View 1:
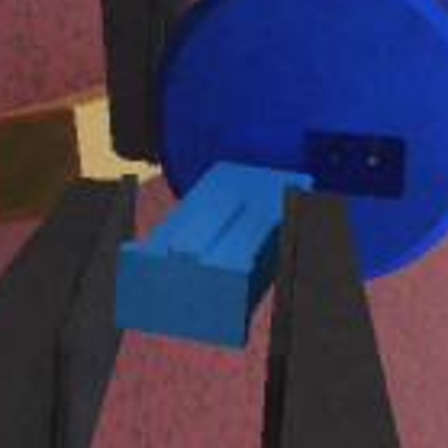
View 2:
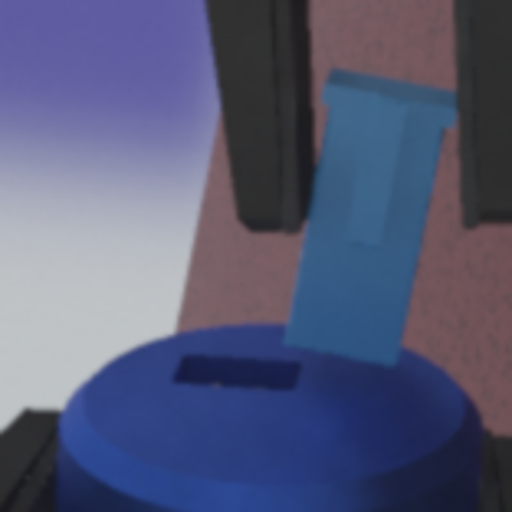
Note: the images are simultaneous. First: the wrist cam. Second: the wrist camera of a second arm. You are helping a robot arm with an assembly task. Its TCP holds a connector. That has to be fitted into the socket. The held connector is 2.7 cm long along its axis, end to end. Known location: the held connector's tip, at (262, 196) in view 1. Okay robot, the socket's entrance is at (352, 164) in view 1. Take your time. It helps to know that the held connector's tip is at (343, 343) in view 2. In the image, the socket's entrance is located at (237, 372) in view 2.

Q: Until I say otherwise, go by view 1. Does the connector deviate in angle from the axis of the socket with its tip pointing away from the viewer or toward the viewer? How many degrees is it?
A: away, 1 degree
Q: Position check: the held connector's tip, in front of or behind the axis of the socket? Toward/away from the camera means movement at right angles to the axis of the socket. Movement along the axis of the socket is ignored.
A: behind
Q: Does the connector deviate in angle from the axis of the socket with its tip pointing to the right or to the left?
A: right
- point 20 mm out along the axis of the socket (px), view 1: (332, 243)
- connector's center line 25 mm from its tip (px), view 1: (186, 290)
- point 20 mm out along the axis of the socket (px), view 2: (249, 171)
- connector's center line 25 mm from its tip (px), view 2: (389, 104)
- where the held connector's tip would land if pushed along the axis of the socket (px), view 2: (342, 363)
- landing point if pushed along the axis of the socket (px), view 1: (265, 188)
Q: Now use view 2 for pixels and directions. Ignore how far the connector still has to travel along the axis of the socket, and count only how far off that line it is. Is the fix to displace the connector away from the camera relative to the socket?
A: No
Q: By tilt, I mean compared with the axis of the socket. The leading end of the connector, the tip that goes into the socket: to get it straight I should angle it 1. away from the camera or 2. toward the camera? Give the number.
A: 2
